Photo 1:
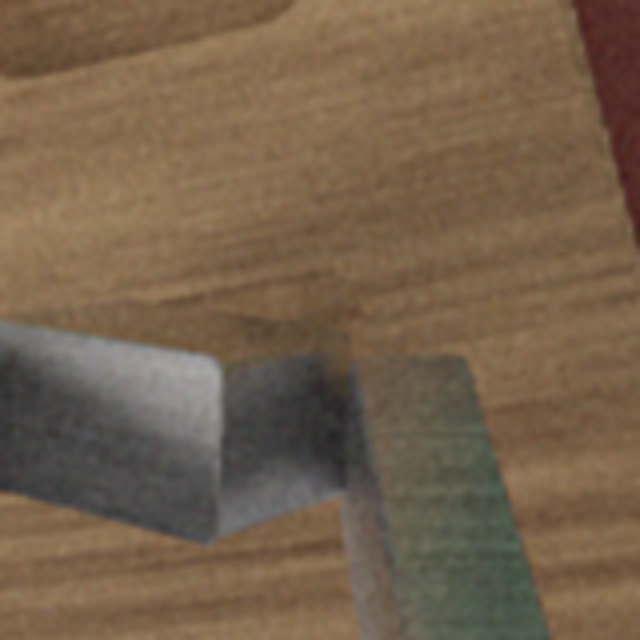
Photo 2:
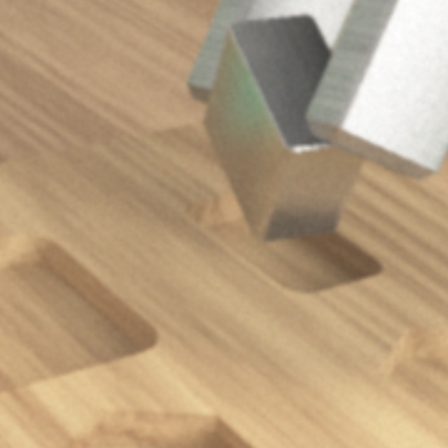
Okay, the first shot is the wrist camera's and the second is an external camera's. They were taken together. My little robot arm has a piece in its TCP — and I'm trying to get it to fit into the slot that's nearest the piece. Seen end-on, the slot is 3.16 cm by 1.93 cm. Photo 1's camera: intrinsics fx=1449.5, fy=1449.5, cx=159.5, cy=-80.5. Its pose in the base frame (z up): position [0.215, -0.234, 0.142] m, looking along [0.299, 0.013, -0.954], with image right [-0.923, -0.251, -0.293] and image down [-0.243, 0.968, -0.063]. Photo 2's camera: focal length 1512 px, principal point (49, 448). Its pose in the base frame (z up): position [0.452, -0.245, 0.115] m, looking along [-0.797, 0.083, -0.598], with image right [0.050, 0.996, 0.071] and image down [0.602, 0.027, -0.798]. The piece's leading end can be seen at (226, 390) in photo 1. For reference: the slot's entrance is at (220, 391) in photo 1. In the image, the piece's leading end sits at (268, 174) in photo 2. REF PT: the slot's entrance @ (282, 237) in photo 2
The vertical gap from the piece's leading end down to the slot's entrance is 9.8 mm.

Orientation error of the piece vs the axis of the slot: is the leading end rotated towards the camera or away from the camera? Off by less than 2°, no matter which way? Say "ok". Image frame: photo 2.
Away
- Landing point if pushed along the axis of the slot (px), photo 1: (251, 366)
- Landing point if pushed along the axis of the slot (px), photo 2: (258, 229)
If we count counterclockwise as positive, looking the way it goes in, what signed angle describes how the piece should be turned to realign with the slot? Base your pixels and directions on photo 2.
14°
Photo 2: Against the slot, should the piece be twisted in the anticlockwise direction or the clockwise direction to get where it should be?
anticlockwise
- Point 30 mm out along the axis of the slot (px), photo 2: (315, 58)
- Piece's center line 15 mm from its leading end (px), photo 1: (125, 415)
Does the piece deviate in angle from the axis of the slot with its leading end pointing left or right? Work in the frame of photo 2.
Left
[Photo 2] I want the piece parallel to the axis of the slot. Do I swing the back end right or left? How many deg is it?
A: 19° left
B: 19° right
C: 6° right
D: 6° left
D
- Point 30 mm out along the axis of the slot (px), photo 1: (124, 484)
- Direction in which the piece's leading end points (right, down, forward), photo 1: [0.60, 0.12, 0.79]
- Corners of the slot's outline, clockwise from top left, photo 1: (54, 320), (352, 263), (400, 466), (94, 512)
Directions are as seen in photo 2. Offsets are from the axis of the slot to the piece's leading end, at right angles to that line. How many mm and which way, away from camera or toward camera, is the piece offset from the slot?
1.4 mm away from the camera.
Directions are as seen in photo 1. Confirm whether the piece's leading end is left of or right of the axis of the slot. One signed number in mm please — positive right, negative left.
3.1
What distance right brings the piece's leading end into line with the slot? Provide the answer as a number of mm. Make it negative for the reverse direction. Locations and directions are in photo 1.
-3.1
